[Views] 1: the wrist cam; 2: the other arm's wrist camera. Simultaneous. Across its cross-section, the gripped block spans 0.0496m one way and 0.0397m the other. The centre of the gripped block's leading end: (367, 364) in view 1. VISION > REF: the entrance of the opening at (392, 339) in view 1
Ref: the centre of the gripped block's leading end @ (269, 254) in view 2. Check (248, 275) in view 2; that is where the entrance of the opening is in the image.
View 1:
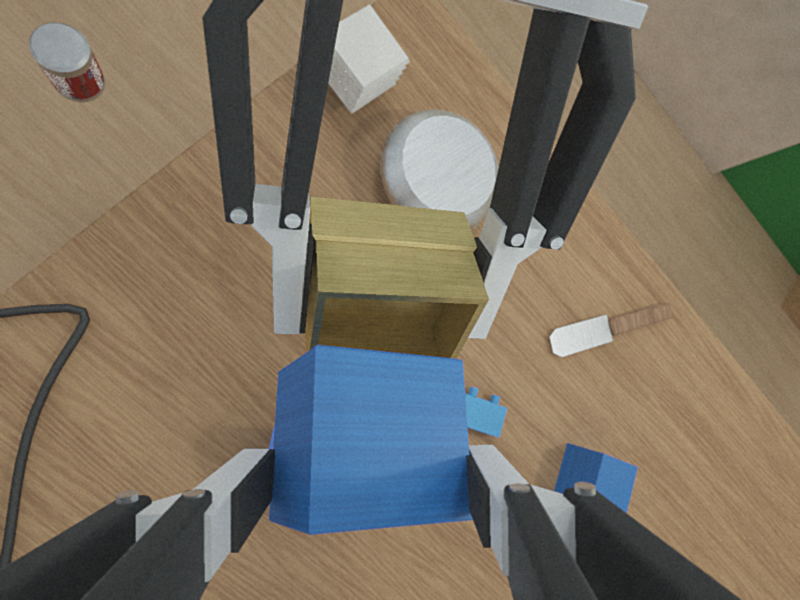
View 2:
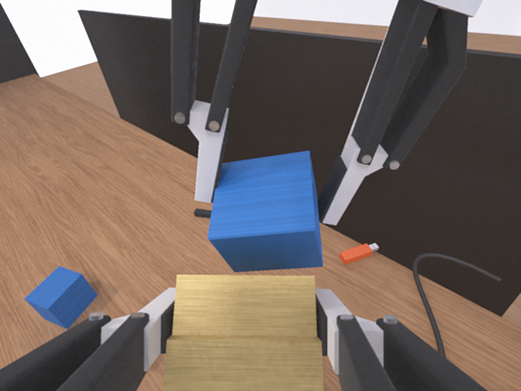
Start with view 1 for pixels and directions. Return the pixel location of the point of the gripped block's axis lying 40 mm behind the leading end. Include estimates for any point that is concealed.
(367, 493)
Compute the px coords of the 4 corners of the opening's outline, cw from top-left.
(326, 297), (479, 304), (443, 371), (313, 370)
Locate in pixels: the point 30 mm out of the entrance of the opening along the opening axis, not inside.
(405, 416)
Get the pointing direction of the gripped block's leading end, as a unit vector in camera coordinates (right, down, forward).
[-0.02, -0.94, 0.34]
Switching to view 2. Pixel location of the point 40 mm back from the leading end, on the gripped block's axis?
(270, 190)
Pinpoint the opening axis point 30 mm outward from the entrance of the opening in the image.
(249, 214)
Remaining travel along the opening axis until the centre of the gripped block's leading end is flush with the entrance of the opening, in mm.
10 mm
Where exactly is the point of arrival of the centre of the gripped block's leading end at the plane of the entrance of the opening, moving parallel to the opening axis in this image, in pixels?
(269, 275)
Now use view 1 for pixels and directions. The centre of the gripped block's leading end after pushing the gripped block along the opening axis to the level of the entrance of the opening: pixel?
(364, 340)
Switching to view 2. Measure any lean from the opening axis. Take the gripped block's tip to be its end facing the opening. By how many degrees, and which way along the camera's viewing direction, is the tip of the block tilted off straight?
22° toward the camera
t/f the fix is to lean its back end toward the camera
true
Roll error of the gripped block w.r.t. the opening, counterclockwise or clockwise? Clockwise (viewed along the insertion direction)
Clockwise
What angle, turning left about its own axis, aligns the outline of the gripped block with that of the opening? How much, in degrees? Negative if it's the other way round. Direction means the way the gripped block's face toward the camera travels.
-14
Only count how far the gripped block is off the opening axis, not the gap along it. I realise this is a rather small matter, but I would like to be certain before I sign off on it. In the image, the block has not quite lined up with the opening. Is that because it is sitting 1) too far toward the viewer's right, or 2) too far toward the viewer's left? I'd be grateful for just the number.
1
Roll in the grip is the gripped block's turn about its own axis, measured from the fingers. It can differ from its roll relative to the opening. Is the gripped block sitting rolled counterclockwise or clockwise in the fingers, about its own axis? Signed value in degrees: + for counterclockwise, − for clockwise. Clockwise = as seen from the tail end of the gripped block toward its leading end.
-28
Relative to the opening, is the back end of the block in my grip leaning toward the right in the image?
Yes
